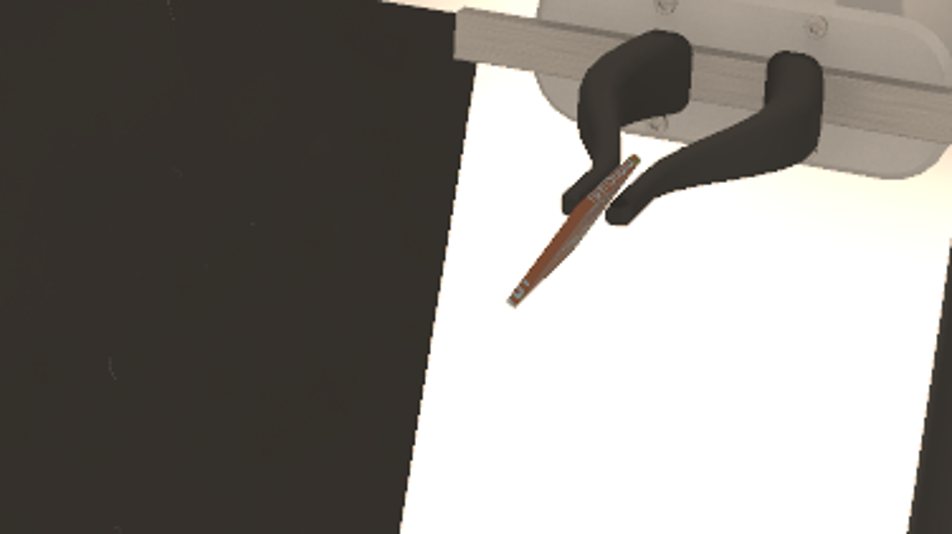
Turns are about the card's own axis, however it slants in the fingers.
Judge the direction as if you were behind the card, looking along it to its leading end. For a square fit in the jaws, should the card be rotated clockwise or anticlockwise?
Clockwise

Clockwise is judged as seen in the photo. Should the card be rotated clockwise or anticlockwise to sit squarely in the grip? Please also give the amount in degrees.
Anticlockwise, 30.7°

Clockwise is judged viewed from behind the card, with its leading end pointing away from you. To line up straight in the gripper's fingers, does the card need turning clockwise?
Yes

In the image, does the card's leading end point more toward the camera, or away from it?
Toward
